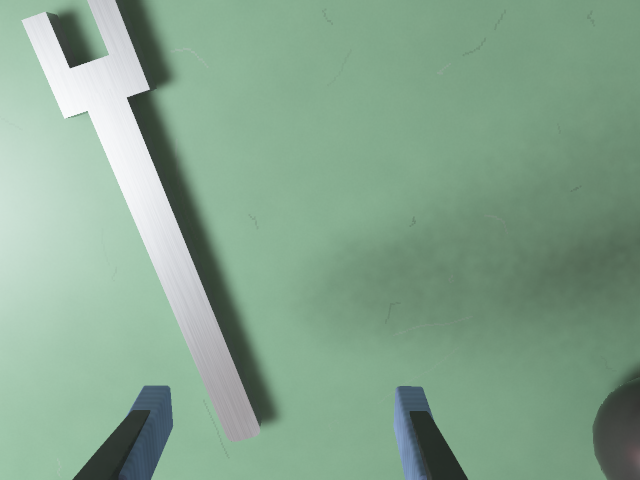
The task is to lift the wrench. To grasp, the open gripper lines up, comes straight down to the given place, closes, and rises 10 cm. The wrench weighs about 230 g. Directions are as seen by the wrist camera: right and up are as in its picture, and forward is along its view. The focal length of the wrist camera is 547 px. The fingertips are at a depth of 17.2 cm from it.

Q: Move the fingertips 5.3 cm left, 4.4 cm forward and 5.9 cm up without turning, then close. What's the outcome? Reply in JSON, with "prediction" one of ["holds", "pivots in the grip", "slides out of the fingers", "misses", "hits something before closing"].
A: {"prediction": "holds"}
